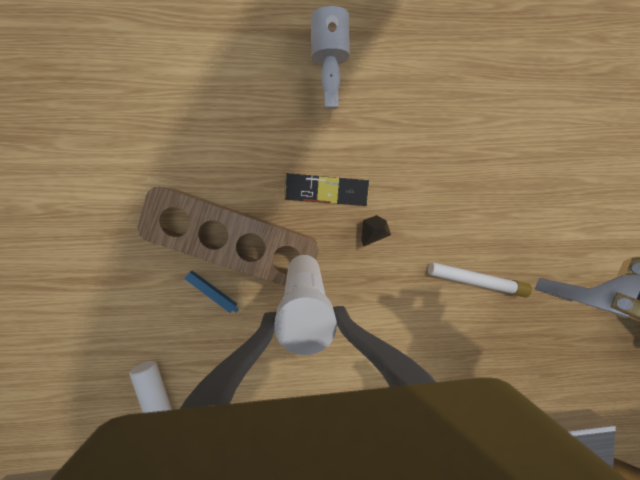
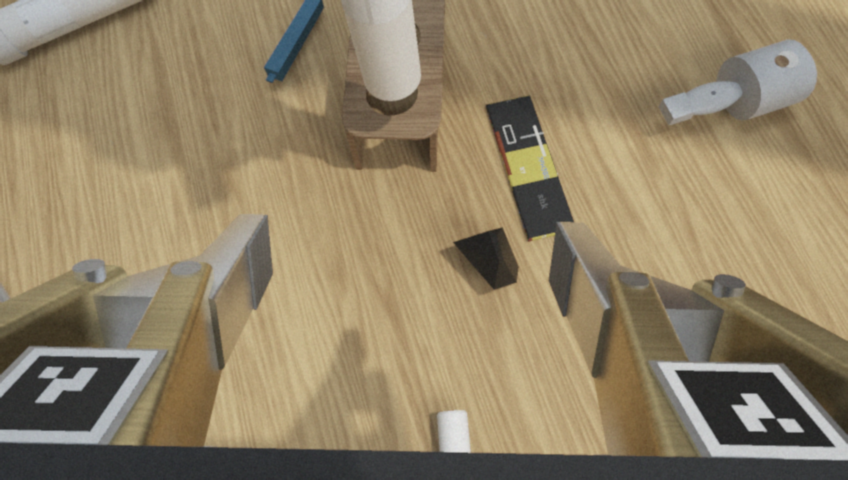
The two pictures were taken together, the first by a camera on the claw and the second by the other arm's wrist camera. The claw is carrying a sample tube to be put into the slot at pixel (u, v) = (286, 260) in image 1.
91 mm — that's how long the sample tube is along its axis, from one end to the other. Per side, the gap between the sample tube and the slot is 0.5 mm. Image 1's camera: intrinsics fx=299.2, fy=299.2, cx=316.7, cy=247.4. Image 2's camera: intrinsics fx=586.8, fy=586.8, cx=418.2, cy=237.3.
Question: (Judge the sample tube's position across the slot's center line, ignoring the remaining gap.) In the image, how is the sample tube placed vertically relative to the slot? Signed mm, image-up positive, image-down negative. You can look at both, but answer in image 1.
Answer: -1 mm

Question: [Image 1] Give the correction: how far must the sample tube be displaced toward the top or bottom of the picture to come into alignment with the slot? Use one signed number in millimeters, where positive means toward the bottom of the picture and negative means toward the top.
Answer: -1 mm

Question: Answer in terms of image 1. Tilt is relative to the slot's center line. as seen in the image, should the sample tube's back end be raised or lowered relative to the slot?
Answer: it should be raised.

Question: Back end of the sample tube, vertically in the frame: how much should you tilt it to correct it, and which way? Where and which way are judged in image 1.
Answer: 3°, up
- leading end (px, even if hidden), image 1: (303, 269)
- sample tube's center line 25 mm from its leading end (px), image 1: (304, 280)
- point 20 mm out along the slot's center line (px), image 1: (286, 265)
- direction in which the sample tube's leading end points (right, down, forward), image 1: [-0.05, -0.21, 0.98]
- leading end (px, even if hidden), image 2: (392, 77)
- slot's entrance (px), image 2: (391, 92)
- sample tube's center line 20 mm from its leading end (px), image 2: (385, 45)
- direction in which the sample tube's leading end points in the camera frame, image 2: [0.08, 0.34, 0.94]
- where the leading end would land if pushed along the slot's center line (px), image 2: (397, 117)
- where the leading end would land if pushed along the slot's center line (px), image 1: (302, 261)

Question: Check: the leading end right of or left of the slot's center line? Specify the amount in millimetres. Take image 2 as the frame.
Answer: 1 mm right
